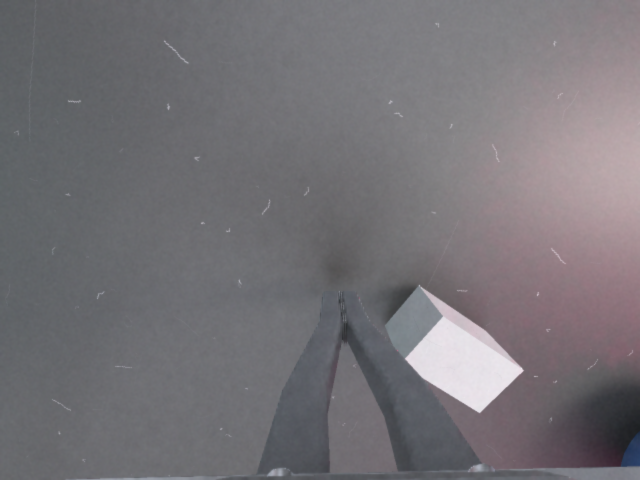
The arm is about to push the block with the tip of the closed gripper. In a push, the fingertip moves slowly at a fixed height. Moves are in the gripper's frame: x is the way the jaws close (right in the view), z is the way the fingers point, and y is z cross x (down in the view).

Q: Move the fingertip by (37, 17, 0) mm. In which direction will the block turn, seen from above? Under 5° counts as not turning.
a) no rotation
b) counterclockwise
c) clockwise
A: a

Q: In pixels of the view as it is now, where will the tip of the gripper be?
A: (412, 330)

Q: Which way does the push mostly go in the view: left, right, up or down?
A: right

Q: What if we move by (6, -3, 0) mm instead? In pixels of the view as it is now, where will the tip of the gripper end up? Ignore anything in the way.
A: (352, 295)

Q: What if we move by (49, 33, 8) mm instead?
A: (427, 346)

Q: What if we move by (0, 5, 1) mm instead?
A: (340, 309)
